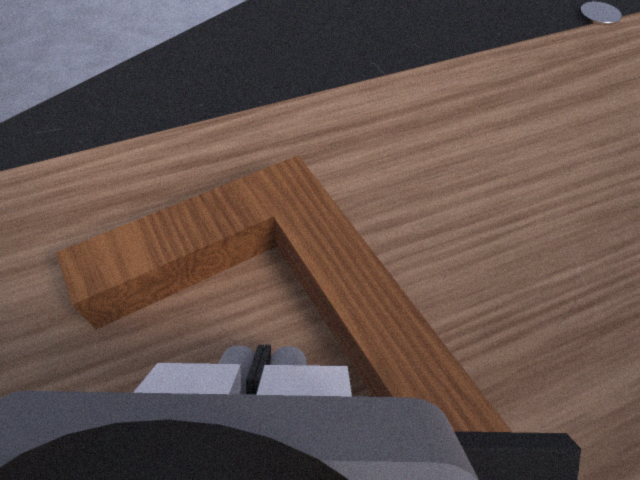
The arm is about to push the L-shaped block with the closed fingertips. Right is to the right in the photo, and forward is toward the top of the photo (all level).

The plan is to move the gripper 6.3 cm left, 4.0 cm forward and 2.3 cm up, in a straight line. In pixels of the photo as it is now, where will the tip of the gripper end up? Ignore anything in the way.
(73, 214)

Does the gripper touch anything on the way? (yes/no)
no

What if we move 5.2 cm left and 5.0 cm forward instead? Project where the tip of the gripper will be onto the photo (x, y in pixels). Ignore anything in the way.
(136, 231)

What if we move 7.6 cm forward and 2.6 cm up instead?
(274, 130)
